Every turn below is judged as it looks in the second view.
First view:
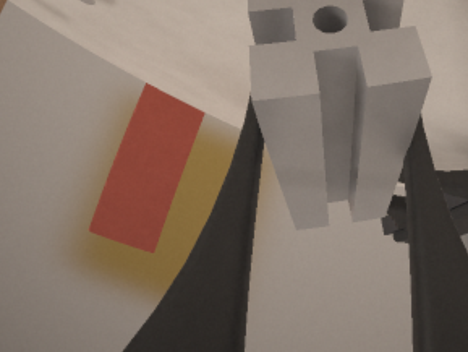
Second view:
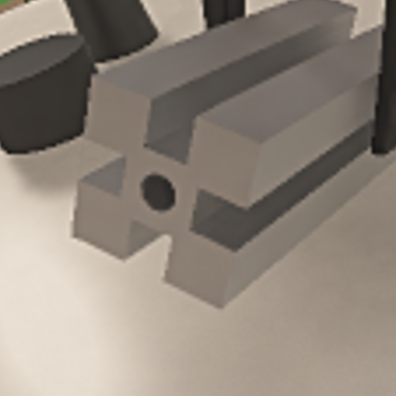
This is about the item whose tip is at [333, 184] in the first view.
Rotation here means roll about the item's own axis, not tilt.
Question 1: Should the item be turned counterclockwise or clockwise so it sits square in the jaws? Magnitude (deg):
Counterclockwise, 10°
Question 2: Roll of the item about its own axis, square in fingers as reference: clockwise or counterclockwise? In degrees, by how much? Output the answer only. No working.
Clockwise, 10°
